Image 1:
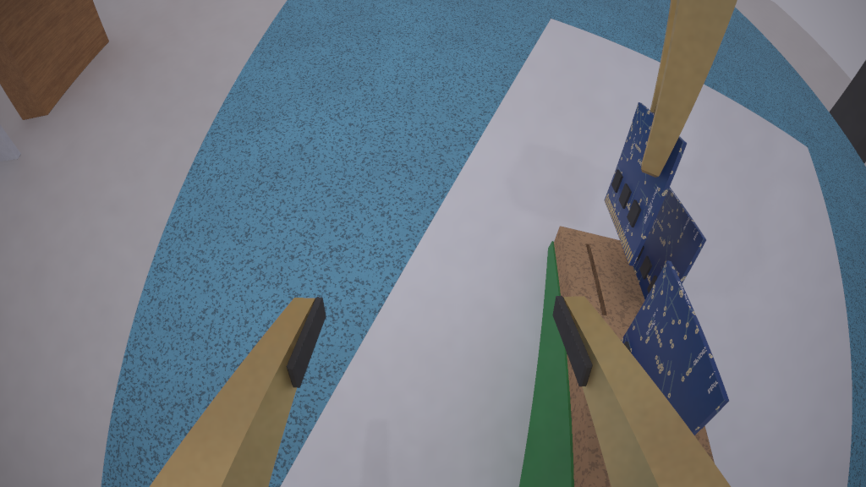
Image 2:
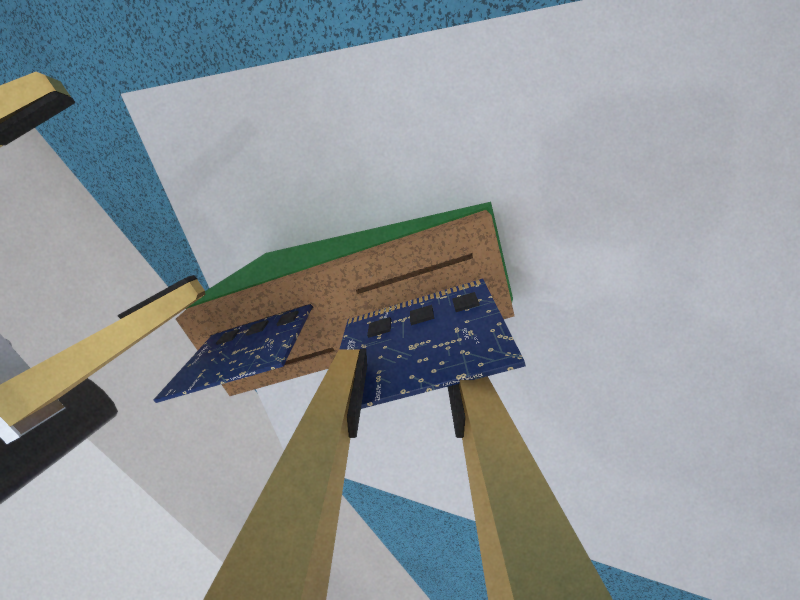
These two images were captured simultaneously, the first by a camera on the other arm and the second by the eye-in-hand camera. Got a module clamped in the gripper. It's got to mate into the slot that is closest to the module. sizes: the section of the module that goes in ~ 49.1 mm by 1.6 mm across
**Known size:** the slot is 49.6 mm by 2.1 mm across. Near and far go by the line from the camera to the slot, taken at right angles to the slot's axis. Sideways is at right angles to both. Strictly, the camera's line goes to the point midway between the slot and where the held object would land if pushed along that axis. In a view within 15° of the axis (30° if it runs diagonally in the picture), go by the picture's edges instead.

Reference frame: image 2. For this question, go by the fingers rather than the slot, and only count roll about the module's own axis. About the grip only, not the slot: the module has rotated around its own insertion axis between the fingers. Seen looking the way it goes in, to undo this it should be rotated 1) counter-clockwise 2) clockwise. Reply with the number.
2

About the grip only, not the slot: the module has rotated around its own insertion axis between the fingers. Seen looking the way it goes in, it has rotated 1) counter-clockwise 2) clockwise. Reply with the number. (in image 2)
1

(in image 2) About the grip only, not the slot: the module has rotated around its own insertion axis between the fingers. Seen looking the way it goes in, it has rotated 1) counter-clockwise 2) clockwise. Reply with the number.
1
